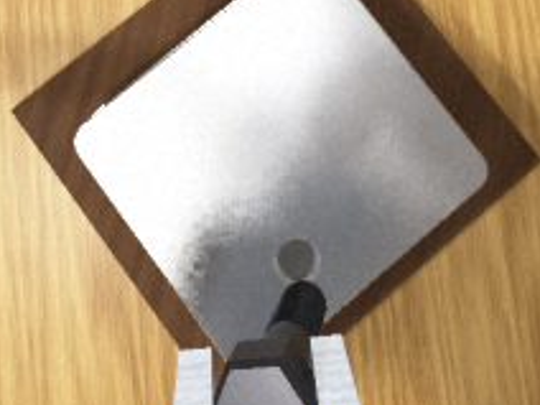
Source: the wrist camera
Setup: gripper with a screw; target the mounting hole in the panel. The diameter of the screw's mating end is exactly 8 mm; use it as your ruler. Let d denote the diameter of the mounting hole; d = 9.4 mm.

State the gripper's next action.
Swing the screw's back end 11.7 degrees to the right and 4.2 degrees further from the camera, pivoting on its tip. Shift the screw 13.8 mm further from the camera. Then guide it straight in.
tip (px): (304, 304)
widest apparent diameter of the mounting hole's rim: 41 px
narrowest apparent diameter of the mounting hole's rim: 38 px
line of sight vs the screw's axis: 19.8 degrees
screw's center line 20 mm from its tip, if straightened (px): (314, 357)
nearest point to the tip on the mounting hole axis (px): (322, 390)
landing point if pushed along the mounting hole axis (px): (284, 202)
